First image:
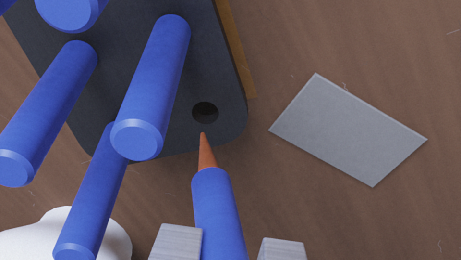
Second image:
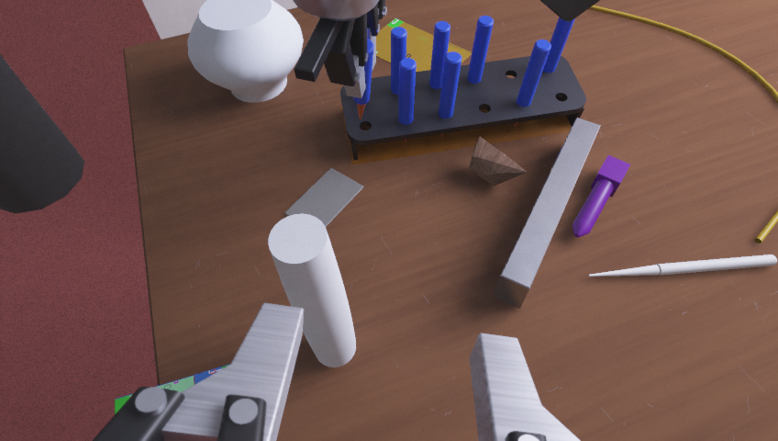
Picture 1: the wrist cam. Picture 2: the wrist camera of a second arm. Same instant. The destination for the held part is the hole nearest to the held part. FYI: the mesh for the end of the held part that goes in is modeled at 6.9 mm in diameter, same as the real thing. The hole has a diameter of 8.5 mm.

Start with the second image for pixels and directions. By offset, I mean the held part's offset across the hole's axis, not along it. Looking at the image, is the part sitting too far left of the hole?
Yes

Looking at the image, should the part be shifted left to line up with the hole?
No

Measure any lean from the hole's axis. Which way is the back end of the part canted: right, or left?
It's canted right.

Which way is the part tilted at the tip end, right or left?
Left

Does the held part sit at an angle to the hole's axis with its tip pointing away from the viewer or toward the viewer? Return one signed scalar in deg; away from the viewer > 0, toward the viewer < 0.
11

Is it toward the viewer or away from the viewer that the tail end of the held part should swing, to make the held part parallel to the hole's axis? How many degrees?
11 deg away

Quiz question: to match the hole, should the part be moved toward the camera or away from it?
Toward it

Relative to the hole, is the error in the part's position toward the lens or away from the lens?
Away from the lens
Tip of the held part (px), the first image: (202, 134)
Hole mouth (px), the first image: (205, 113)
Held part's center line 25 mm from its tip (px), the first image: (210, 182)
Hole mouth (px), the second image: (365, 125)
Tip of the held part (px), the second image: (360, 118)
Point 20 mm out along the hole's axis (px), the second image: (363, 105)
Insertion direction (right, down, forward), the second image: [0.01, 0.49, 0.87]
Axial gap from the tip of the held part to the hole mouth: 6.6 mm
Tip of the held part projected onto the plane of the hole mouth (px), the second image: (360, 125)
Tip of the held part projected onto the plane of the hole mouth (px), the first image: (204, 121)
